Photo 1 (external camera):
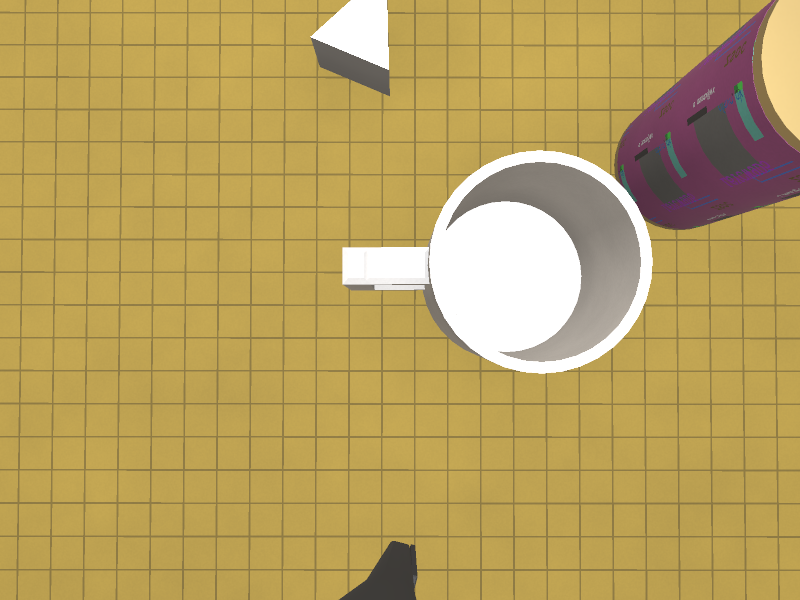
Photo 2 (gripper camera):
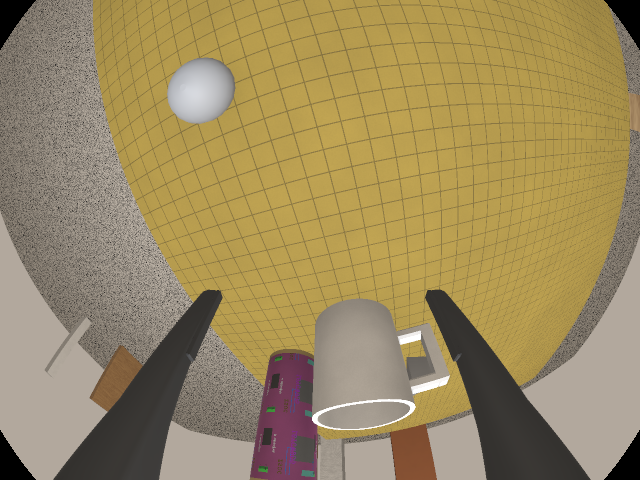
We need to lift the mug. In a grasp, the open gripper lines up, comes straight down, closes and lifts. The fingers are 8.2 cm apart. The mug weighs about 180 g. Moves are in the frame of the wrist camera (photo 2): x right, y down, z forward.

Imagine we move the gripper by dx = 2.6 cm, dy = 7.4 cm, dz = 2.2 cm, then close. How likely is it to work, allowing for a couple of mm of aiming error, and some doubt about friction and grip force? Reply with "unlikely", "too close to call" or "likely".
unlikely

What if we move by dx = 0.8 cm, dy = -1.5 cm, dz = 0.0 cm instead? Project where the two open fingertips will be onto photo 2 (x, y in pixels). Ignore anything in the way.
(238, 256) and (444, 255)
